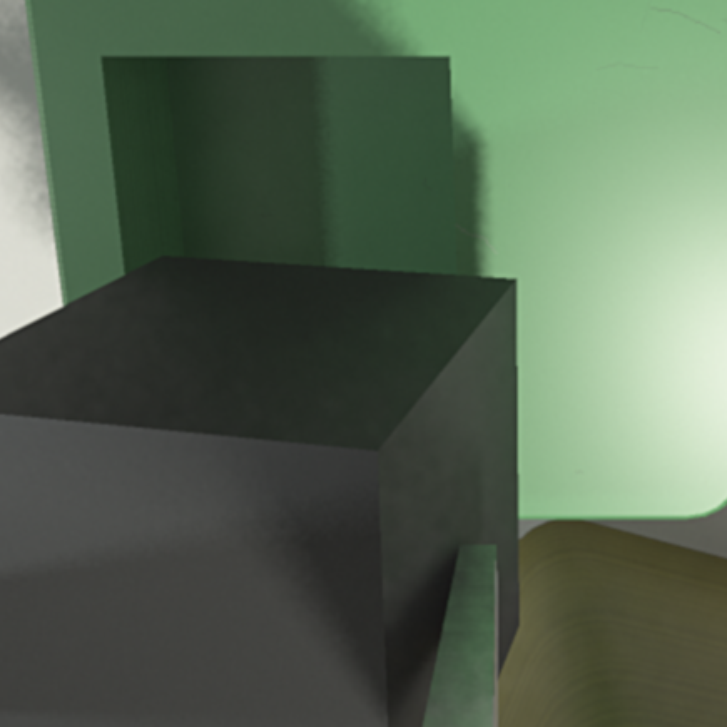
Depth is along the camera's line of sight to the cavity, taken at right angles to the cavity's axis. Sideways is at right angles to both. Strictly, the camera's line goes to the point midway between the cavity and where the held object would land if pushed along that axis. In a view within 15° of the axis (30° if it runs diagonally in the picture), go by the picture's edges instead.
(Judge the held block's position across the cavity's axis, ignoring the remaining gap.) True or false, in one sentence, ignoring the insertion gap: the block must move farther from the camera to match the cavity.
False, it must not move farther from the camera.
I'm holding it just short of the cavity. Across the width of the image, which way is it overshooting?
To the right.
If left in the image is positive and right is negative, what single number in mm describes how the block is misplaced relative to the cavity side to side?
-26.8 mm
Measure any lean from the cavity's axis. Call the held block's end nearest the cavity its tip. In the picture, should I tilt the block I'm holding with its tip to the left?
Yes
